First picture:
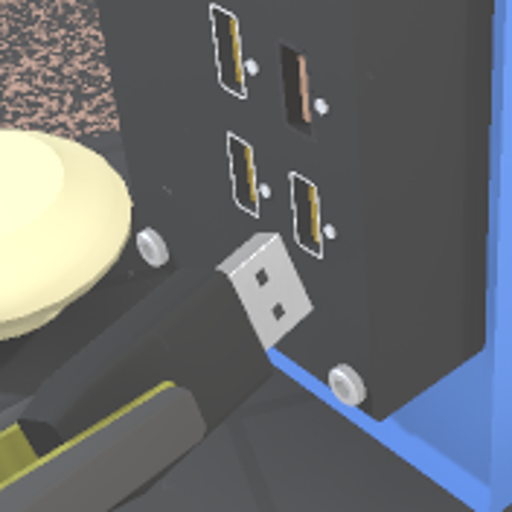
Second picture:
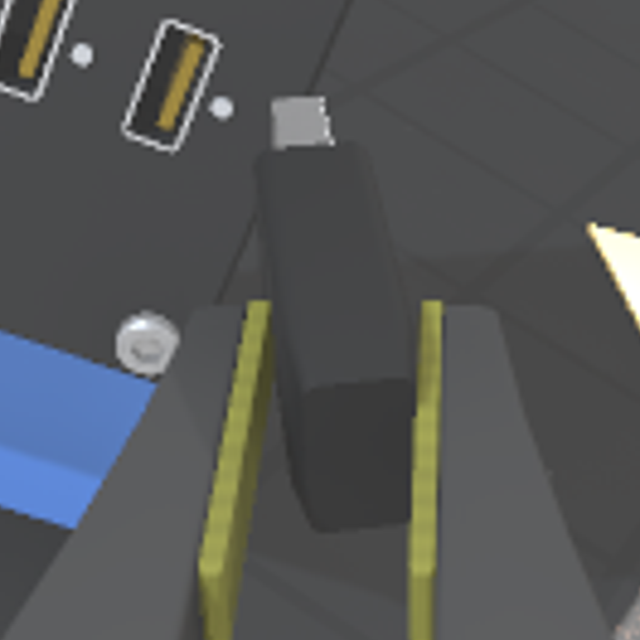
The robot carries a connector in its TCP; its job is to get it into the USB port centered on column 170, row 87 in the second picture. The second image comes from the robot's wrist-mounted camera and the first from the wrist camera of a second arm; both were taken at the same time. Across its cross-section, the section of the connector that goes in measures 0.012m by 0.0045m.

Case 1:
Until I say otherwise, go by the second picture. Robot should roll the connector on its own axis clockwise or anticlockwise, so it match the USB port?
clockwise

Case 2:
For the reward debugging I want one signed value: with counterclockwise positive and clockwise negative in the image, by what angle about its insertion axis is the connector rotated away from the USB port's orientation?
24°

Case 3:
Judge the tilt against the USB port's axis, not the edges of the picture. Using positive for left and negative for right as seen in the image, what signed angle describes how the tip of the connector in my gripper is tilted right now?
10°

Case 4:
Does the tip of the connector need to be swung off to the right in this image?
Yes.

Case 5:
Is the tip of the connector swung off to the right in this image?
No.

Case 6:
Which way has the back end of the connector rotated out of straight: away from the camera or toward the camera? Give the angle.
Away from the camera, 3°

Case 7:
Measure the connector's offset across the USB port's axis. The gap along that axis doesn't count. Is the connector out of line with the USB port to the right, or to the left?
right

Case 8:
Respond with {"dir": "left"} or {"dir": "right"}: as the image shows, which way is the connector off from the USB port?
{"dir": "right"}
